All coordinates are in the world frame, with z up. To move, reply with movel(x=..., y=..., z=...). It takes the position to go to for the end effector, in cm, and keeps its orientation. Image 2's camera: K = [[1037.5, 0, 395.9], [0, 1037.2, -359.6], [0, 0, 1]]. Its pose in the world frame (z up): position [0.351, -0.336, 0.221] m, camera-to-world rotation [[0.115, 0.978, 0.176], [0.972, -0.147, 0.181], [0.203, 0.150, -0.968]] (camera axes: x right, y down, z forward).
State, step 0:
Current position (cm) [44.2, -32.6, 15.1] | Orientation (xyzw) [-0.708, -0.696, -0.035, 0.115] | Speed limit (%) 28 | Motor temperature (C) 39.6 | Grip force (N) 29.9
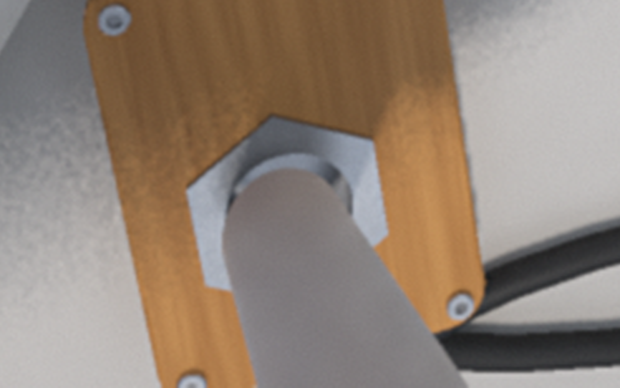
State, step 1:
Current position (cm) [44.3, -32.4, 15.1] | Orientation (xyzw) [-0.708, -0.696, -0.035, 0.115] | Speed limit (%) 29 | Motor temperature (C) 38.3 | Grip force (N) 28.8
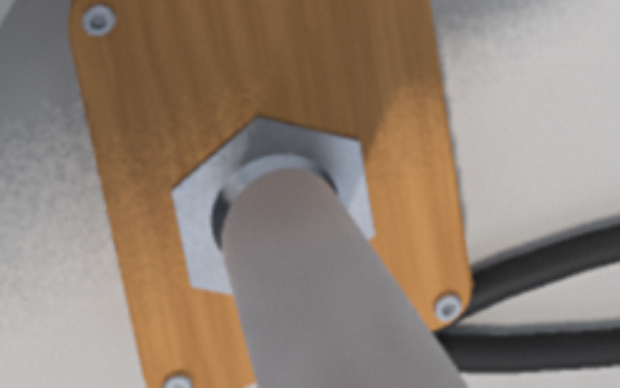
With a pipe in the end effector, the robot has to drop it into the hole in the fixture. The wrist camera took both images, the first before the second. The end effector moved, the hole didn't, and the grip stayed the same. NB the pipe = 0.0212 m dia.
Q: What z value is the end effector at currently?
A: 15.1 cm
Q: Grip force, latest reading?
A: 28.8 N
